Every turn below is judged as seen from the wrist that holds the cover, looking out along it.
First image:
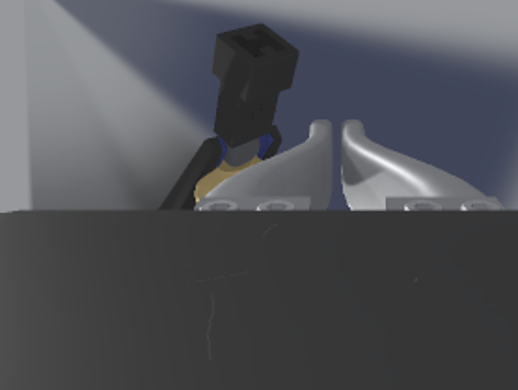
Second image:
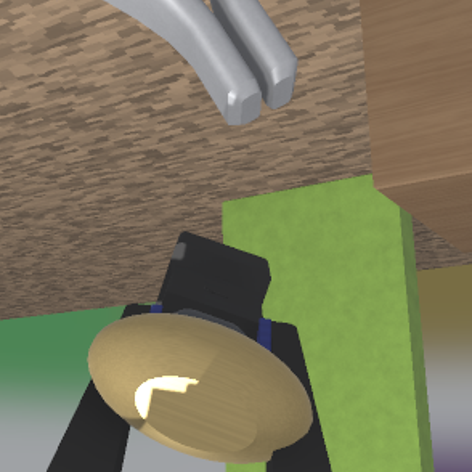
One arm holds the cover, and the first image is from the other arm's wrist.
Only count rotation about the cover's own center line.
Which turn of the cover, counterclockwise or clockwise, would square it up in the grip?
counterclockwise
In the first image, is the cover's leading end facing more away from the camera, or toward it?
toward
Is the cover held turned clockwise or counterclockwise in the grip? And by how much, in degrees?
clockwise, 13°
